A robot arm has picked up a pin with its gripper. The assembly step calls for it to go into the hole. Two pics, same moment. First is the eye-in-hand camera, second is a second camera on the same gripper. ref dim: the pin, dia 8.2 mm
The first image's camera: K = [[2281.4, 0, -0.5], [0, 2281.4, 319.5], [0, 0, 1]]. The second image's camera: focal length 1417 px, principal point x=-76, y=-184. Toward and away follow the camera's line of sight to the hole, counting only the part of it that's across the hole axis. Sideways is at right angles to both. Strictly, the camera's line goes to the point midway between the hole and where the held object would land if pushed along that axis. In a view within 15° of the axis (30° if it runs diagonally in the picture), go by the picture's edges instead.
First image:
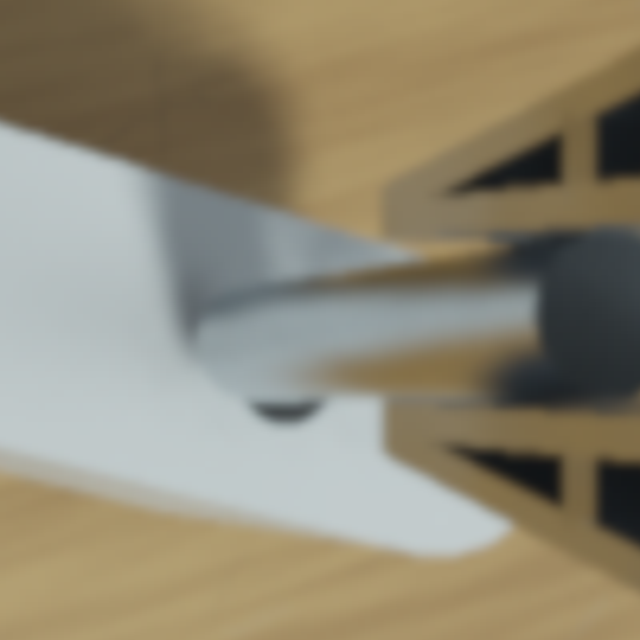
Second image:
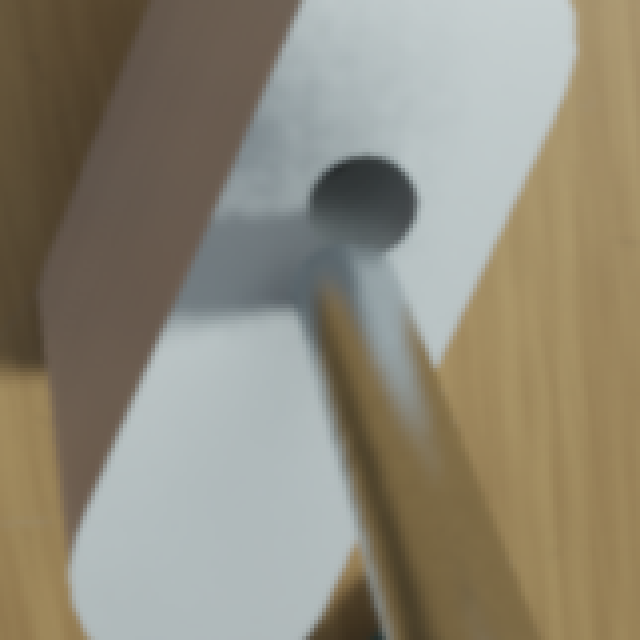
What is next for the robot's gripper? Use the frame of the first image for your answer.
Swing the pin's rear end 9 degrees away from the viewer, pivoting on its tip. Shift the pin 1.6 mm toward the bottom of the picture and 5.0 mm away from the viewer. Then push it straight in.
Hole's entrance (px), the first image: x=287, y=366
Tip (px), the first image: x=251, y=343
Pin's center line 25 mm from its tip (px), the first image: x=390, y=332
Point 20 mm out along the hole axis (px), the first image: x=437, y=370
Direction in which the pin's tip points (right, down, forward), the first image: [-0.22, 0.04, 0.97]
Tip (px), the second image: x=345, y=288
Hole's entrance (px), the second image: x=363, y=206
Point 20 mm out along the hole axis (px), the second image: x=450, y=350
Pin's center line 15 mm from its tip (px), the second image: x=394, y=434
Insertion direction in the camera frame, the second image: [0.02, -0.19, 0.98]
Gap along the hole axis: 3.9 mm
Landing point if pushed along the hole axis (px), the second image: x=332, y=263
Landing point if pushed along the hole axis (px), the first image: x=226, y=343

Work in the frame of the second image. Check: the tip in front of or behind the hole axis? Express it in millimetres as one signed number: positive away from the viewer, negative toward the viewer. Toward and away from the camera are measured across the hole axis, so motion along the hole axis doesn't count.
3.1

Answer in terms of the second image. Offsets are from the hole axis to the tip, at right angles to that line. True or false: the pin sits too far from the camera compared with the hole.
True

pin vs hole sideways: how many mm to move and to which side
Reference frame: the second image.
4.3 mm, right

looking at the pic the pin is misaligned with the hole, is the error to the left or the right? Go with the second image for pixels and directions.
to the left

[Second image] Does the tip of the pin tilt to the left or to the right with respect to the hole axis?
Right
